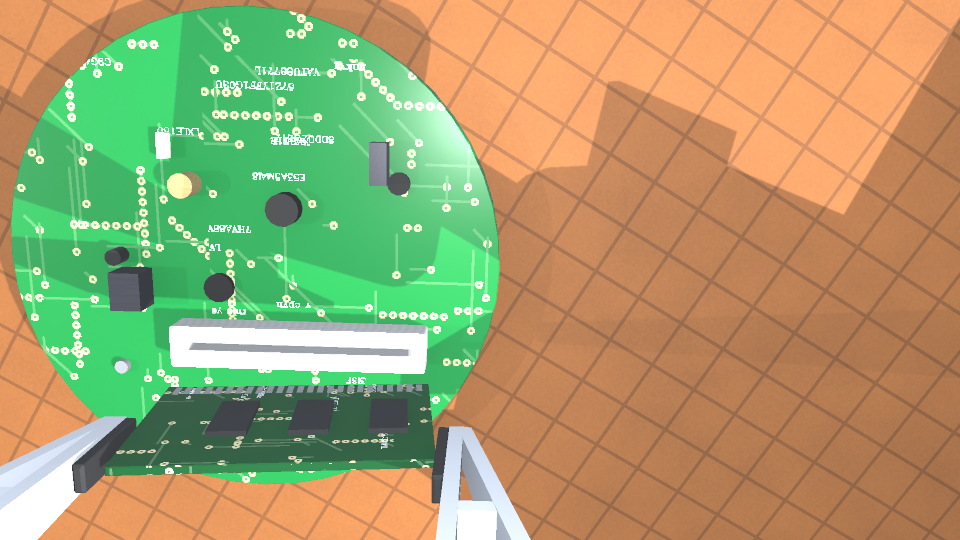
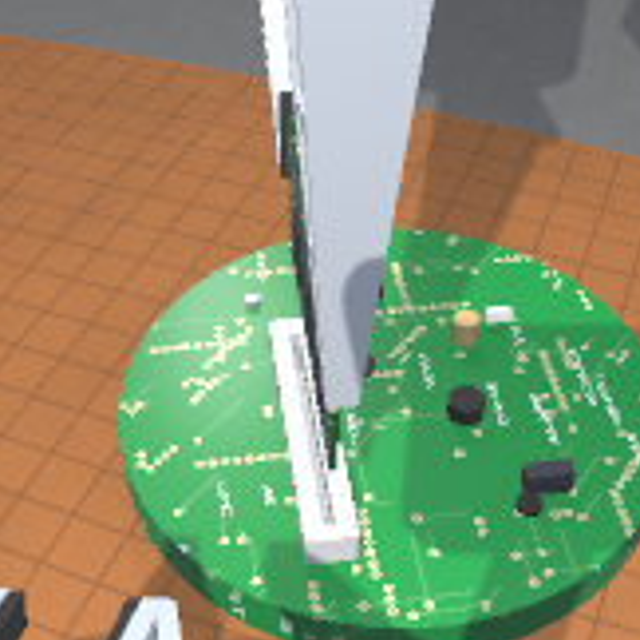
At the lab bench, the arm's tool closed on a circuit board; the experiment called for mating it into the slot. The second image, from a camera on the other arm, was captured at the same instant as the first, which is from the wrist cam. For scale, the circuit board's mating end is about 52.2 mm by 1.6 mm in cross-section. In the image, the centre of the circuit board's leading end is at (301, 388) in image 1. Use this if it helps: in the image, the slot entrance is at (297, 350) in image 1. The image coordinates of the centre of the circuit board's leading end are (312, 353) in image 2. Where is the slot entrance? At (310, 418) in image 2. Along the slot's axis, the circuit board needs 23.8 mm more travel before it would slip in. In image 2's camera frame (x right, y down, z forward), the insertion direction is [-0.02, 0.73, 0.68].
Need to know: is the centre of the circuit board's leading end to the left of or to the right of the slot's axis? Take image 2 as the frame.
right

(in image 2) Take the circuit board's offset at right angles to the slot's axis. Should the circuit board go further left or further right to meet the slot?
left

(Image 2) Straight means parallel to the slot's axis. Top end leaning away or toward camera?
toward

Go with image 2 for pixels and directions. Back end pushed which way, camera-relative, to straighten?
Away from the camera.

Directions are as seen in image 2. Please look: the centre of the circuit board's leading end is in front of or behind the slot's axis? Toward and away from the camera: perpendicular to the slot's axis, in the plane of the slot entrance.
in front

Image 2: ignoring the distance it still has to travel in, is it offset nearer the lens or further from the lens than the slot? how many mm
nearer the lens, 6.7 mm

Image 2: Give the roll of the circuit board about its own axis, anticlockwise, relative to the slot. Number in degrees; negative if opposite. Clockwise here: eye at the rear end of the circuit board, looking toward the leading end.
0

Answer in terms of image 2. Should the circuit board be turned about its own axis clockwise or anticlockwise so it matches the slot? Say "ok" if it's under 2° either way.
ok
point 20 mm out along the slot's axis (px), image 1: (273, 381)
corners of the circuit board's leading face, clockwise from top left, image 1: (172, 386), (425, 383), (425, 390), (173, 394)
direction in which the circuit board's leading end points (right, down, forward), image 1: [-0.11, -0.22, 0.97]
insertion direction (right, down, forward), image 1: [0.00, -0.21, 0.98]
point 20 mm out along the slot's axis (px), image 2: (308, 343)
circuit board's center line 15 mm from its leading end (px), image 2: (312, 295)
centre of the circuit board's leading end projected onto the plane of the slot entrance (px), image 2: (314, 443)
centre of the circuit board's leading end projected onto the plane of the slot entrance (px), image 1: (326, 351)
